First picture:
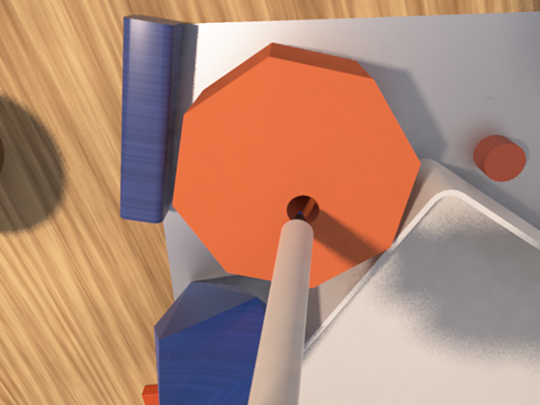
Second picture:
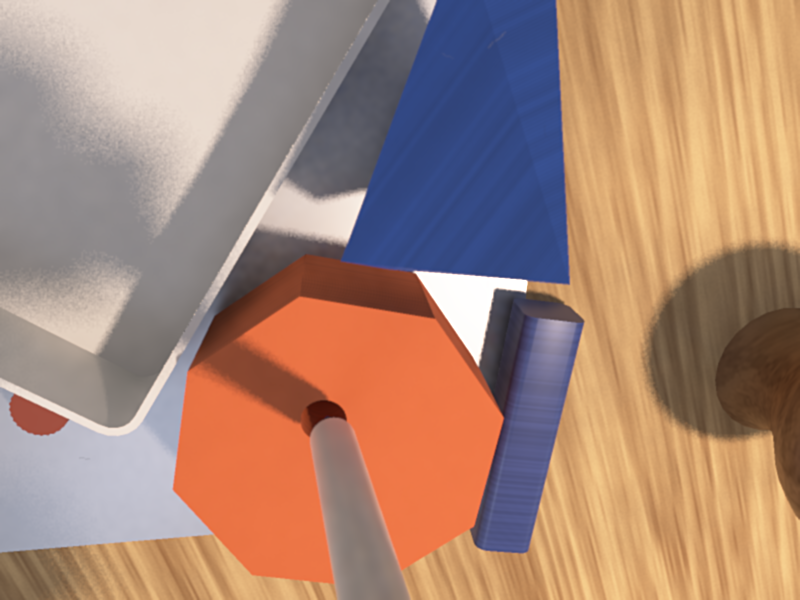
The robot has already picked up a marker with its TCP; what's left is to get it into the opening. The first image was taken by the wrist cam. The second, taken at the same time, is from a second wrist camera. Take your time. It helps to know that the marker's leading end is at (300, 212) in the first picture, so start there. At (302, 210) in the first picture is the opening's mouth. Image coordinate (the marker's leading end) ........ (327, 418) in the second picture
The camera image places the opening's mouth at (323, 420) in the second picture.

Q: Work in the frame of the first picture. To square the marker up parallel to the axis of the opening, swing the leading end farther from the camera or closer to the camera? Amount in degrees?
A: 5.2° farther

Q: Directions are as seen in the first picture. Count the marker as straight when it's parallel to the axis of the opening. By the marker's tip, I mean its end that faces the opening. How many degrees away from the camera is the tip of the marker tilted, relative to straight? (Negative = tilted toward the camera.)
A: -5.2°

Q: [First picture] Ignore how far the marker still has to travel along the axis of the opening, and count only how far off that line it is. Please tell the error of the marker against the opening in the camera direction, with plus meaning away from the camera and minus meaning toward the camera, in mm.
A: +0.8 mm

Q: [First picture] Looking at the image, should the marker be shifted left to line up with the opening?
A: No

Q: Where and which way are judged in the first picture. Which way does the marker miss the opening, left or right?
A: left

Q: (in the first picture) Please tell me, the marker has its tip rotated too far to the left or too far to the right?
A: Too far to the right.

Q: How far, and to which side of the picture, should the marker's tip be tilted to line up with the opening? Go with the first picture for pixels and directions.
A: 6.5° to the left
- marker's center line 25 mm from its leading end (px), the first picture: (295, 248)
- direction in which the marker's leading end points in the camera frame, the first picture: [0.13, -0.50, 0.85]
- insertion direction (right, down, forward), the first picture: [0.03, -0.42, 0.91]
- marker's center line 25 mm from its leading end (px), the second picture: (336, 454)
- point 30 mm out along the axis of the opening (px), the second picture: (322, 477)
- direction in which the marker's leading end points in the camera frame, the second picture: [-0.19, -0.21, 0.96]
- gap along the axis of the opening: 0.2 mm
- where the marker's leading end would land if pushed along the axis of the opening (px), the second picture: (327, 418)
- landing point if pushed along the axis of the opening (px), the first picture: (300, 212)

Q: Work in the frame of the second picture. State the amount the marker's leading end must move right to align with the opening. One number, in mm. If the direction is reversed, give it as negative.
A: -1.1
